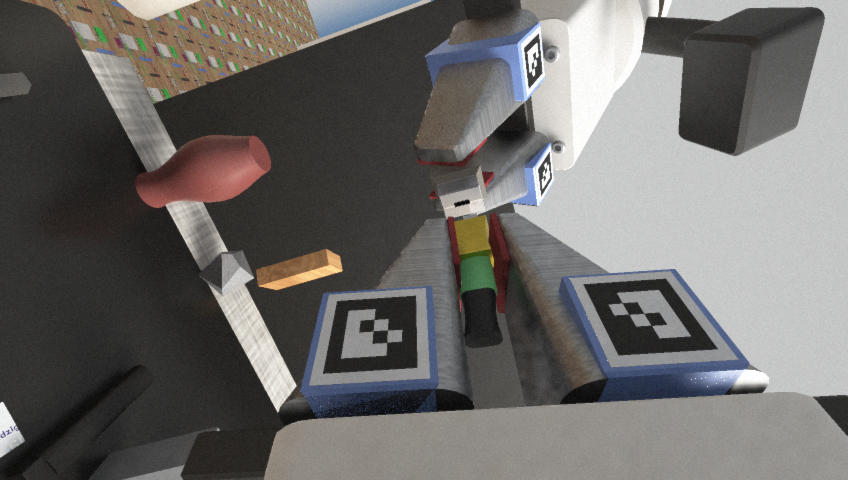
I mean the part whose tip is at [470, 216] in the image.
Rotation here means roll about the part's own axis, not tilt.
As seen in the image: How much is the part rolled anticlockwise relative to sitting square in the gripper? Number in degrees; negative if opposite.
+12
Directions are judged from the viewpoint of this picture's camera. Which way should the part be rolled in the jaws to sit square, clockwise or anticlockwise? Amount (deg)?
Clockwise, 12 degrees
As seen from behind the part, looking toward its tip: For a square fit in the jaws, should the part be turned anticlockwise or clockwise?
Clockwise
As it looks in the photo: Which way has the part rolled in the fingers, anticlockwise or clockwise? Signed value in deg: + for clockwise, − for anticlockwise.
-12
